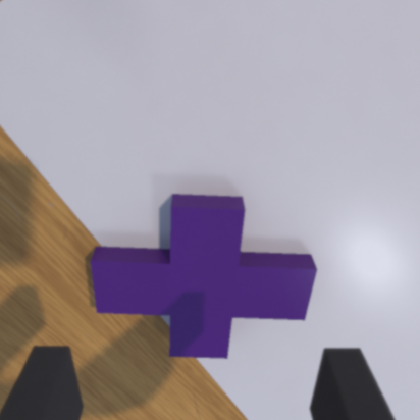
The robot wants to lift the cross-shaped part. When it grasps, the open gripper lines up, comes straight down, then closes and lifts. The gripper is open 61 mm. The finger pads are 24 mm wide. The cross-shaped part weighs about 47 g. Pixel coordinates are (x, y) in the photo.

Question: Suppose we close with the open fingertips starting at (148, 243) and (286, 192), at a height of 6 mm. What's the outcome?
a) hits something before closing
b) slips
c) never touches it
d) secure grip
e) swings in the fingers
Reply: a
